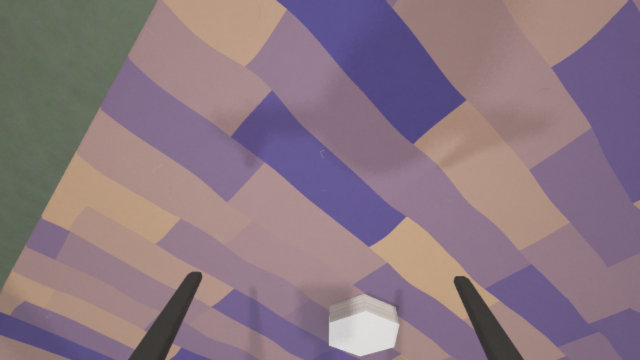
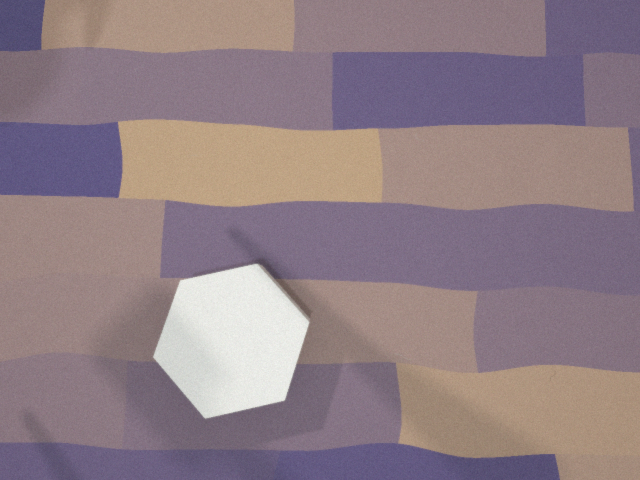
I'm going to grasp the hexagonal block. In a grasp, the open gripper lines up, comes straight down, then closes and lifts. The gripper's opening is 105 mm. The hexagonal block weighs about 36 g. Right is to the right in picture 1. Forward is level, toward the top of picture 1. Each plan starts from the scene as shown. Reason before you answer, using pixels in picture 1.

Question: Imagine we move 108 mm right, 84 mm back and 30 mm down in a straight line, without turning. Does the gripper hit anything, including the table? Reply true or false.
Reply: Path of the gripper's tip: (326, 276) to (492, 331)
Height above the table: 70 mm to 40 mm
Nothing is in the way.
Answer: false

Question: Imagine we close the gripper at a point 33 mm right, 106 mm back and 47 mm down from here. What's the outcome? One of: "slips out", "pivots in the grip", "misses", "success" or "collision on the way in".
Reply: Open fingertips: (298, 322) and (440, 325)
Their height above the table: 23 mm
Way in: clear.
Between the pads: nothing. They close 8 mm short of it.
Answer: misses

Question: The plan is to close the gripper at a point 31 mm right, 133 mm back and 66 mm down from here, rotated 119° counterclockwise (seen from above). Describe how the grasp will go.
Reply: Open fingertips: (332, 286) and (386, 353)
Their height above the table: 5 mm
Way in: clear.
The fingers overlap it by 10 mm from their tips.
Width at the pads: 54 mm
Once gripped, the pads press on it head-on.
Weight: about 36 g
Center of mass: (361, 326), 1 mm horizontally from the middle of where it's gripped
The pads can hold that.
Answer: It's held firmly, and lifts cleanly.

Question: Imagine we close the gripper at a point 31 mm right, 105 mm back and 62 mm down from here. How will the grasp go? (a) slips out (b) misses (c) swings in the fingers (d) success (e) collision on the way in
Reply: Open fingertips: (297, 304) and (432, 307)
Their height above the table: 9 mm
Way in: clear.
The fingers overlap it by 7 mm from their tips.
They meet a corner or a slope.
That's too steep for friction to hold.
Answer: a

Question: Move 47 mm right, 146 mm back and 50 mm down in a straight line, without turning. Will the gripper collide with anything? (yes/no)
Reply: Path of the gripper's tip: (326, 276) to (382, 350)
Height above the table: 70 mm to 20 mm
Nothing is in the way.
Answer: no
